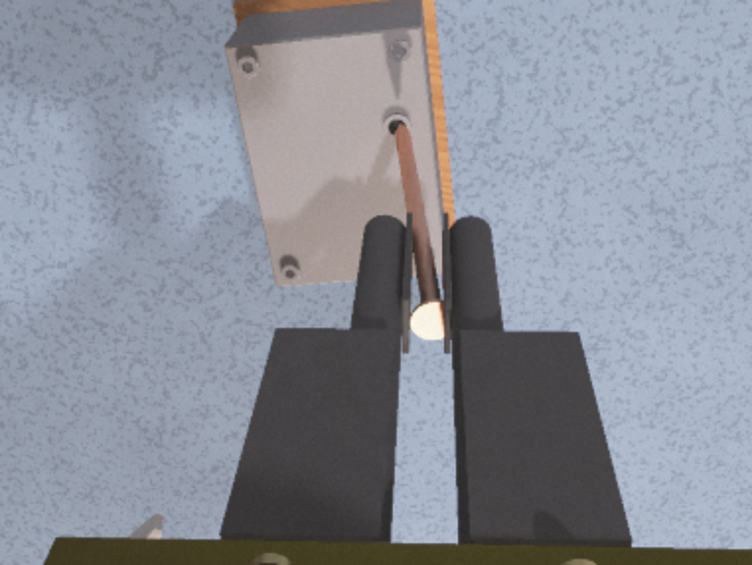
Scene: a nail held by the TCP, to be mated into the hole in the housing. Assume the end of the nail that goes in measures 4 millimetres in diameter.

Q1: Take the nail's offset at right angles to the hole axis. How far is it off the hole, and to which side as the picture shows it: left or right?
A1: 0.8 mm to the right
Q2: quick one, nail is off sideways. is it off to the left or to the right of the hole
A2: to the right
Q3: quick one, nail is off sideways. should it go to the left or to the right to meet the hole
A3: to the left
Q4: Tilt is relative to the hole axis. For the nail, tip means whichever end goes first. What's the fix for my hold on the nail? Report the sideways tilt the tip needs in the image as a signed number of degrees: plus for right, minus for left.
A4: 7°
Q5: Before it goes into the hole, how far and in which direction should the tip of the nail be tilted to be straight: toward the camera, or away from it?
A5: 4° away from the camera
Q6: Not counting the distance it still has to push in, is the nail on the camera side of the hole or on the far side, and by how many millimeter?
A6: On the camera side, 1.9 mm.
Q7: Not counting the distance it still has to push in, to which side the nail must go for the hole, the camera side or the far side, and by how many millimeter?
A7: To the far side, 1.9 mm.
